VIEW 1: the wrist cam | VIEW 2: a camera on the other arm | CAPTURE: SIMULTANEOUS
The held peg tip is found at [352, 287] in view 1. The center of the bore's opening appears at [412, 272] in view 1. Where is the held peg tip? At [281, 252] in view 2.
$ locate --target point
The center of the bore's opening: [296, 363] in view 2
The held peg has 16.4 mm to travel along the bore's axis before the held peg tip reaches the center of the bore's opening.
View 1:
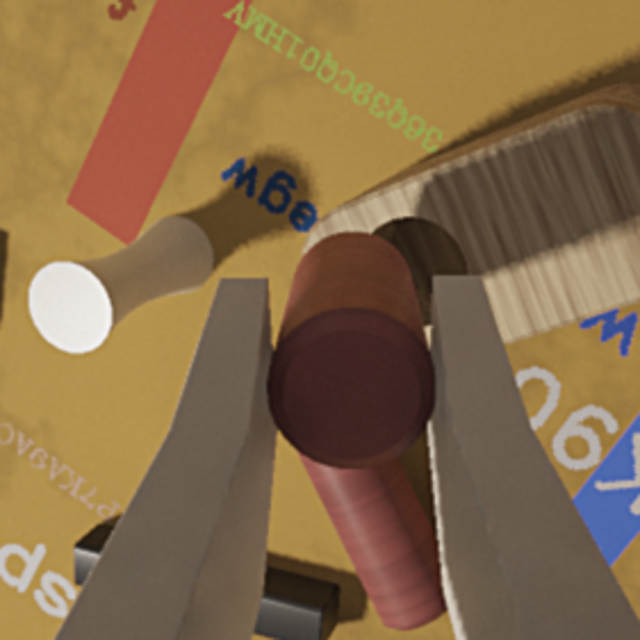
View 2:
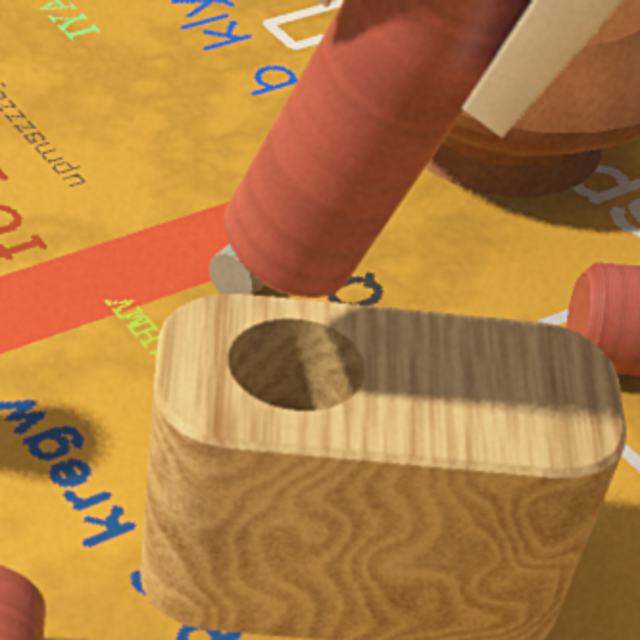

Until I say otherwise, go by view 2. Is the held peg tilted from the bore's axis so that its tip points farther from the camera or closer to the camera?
Farther
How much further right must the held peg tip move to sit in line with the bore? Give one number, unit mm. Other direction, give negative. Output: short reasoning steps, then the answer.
Tip at [281, 252], bore at [296, 363]
Gap along the axis ≈ 16.4 mm
Pushed straight in, it lands at [268, 345]
Its miss has a component of 30.6 px left
Scale that way ≈ 6.86 px/mm
Offset = 30.6 / 6.86 = 4.5 mm
Final answer: 4.5
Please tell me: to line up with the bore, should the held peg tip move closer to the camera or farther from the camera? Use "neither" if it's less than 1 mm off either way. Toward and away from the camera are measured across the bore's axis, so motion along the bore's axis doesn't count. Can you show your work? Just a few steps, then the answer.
View 2: tip at [281, 252], bore at [296, 363]
View 1: tip at [352, 287], bore at [412, 272]
Let g be the gap along the axis, d the offset away from view 2's camera, and s the offset to the right in view 2
s ≈ -4.5 mm
In view 2 it looks 14.5 mm out along the axis: 0.76 g + 0.65 d + 0.01 s = 14.5
In view 1 it looks -4.6 mm across the axis (down is positive): -0.91 d + 0.42 s = -4.6
Solving: g = 16.6 mm, d = 3.0 mm
Final answer: Closer
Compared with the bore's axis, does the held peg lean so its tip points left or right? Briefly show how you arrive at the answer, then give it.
Tip at [281, 252]
30 mm back along its center line: [387, 82]
If it were straight, that would be at [311, 51]
The difference has a component of 80.8 px right
At about 8.14 px/mm, that's 80.8 / 8.14 = 9.9 mm
Its rear end leans asin(9.9 / 30) = 19° that way, so its tip points left
Final answer: Left
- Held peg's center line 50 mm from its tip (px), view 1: [351, 382]
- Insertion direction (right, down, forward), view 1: [0.30, -0.27, 0.92]
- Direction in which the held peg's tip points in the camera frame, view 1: [-0.03, -0.22, 0.97]
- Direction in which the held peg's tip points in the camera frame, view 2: [-0.38, 0.48, 0.79]
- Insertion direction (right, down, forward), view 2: [-0.06, 0.60, 0.80]
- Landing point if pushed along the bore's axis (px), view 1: [383, 263]
